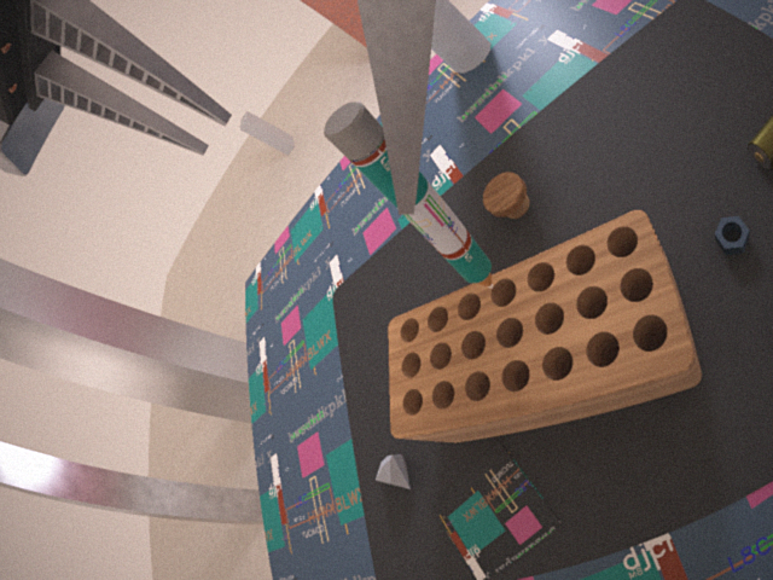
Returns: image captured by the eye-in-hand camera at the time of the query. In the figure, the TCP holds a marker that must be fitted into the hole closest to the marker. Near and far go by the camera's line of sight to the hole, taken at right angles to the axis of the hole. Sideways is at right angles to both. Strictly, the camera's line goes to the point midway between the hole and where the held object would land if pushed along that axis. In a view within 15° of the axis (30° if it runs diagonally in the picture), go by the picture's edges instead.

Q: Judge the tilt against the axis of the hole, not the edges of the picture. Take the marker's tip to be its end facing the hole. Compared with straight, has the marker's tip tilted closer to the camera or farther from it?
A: Farther from the camera.
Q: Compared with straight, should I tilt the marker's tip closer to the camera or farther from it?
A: Closer to the camera.
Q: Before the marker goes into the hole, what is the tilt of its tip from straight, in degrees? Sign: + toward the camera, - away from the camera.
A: -8.5°
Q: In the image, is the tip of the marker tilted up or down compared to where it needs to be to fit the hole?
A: down
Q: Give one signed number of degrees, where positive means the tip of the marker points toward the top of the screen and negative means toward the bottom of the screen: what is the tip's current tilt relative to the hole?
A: -10.3
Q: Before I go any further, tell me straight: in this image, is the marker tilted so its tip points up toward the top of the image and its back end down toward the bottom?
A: No
